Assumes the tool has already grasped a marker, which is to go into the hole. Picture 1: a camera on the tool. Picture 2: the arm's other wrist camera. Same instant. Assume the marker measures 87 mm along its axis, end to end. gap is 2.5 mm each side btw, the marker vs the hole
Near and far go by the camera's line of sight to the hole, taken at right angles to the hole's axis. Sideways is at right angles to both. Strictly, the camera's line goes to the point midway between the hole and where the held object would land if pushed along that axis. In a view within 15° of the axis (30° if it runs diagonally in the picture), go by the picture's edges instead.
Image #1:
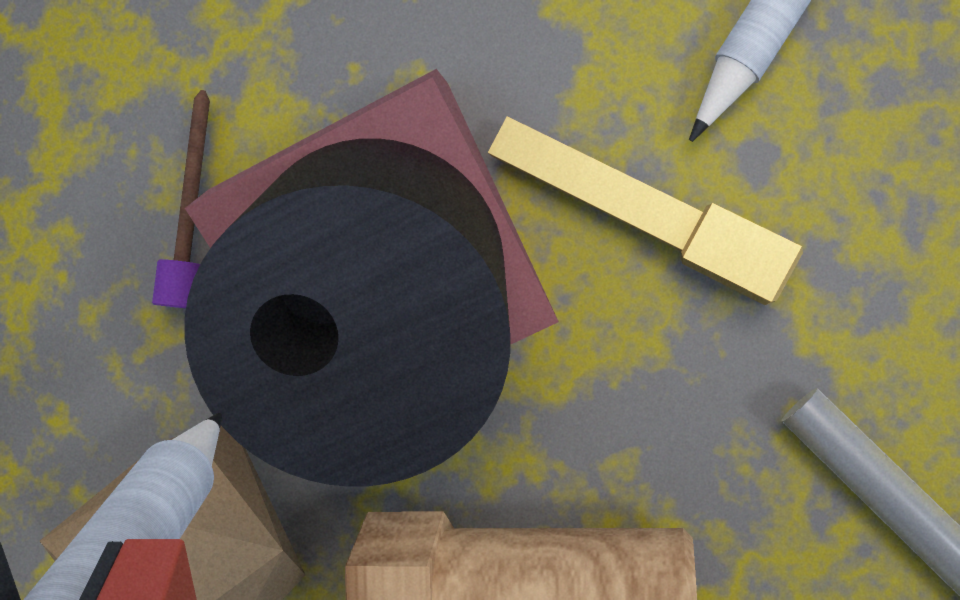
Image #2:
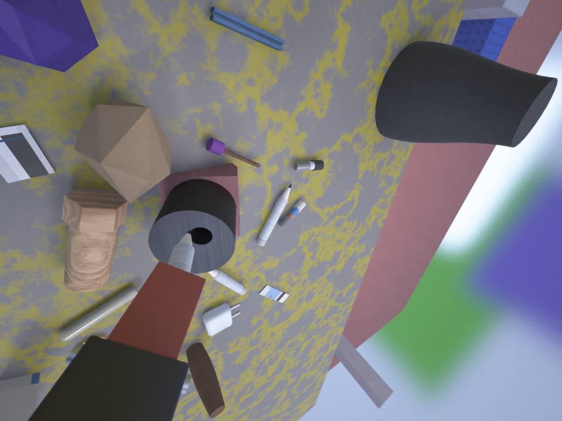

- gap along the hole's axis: 13.2 mm
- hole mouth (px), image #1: (294, 335)
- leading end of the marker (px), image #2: (189, 231)
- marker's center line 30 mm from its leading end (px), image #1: (152, 506)
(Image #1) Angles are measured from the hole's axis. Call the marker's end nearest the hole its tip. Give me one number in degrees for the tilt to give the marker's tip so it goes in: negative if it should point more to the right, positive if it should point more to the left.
+3°
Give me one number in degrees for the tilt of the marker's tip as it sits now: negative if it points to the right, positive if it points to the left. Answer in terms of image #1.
-3°
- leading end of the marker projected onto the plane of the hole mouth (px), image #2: (192, 219)
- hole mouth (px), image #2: (200, 236)
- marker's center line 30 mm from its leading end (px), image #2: (180, 261)
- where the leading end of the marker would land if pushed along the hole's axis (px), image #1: (237, 384)
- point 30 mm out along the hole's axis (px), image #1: (258, 406)
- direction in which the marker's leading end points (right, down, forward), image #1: [0.06, -0.34, 0.94]
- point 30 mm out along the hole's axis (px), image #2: (194, 265)
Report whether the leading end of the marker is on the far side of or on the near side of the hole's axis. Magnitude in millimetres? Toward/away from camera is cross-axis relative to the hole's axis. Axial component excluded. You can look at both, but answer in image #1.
far side, 15.1 mm
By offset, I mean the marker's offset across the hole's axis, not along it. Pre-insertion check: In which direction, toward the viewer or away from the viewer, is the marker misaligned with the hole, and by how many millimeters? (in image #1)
Away from the viewer, 15.1 mm
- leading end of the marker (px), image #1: (219, 415)
